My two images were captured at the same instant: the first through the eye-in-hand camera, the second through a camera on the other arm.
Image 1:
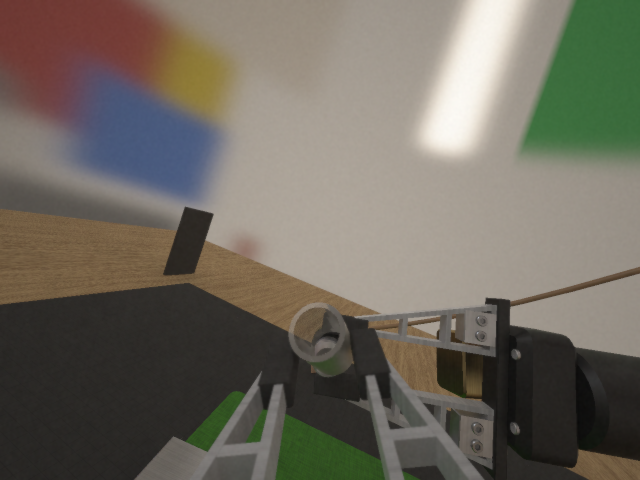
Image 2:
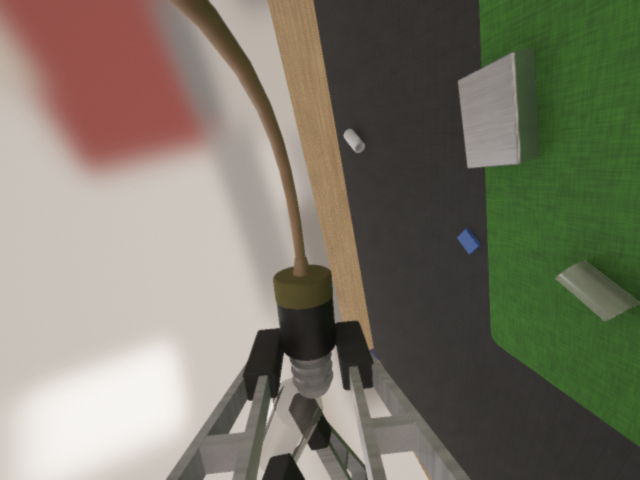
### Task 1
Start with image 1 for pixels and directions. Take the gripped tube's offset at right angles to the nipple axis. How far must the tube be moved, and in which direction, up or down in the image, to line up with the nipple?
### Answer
7 mm down

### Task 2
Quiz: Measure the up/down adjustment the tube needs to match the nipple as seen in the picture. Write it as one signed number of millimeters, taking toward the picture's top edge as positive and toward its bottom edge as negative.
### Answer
-7 mm

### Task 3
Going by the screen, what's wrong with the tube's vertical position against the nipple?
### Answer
It's high

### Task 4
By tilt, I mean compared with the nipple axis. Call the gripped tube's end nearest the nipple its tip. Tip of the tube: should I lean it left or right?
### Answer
Left.

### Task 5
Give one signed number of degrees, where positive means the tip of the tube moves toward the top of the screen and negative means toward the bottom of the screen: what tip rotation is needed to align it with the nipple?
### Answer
24

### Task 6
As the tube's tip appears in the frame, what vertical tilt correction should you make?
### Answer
Tip tilted up

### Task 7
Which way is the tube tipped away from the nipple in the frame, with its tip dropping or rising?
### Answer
dropping

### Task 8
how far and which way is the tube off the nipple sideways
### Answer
2 mm right

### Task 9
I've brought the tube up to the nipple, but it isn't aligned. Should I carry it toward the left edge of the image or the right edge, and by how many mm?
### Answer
The left edge, 2 mm
